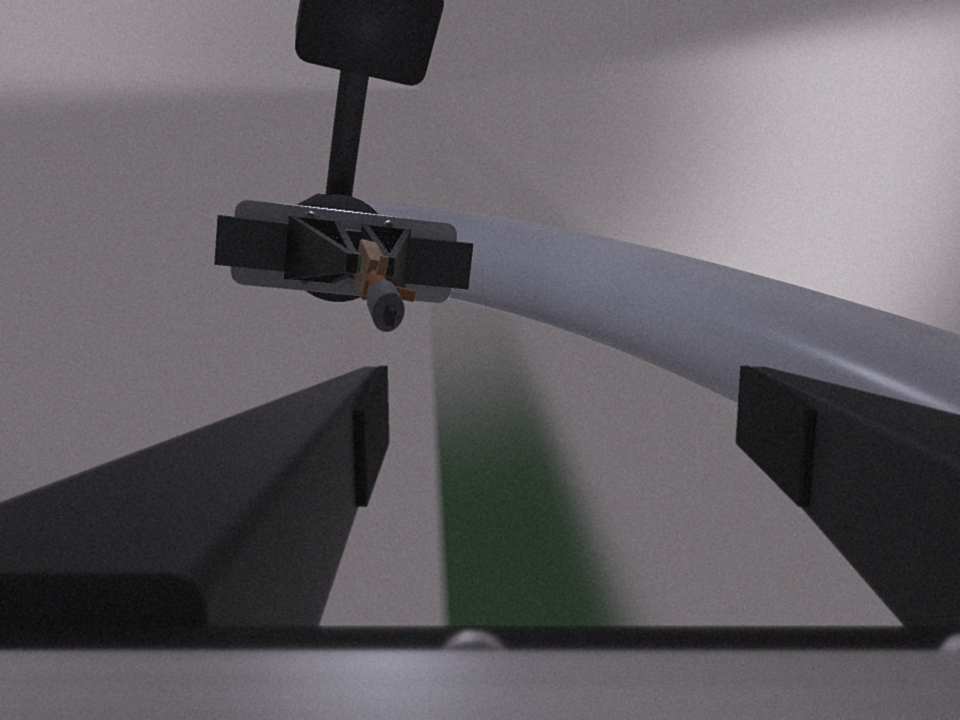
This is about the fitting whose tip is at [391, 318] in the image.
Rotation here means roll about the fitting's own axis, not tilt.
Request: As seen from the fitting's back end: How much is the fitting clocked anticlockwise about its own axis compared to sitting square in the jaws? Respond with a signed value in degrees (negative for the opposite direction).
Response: 7
